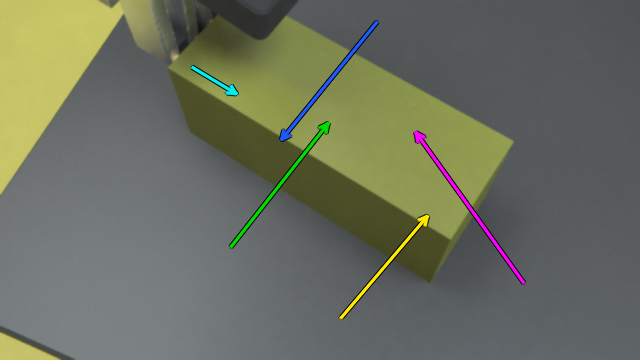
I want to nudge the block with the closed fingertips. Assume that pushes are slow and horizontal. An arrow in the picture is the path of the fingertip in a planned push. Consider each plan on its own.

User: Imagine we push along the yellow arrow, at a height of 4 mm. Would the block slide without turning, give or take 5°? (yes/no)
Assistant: no

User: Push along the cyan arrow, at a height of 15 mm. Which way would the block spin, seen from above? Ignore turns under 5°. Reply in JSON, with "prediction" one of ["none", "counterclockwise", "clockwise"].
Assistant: {"prediction": "none"}
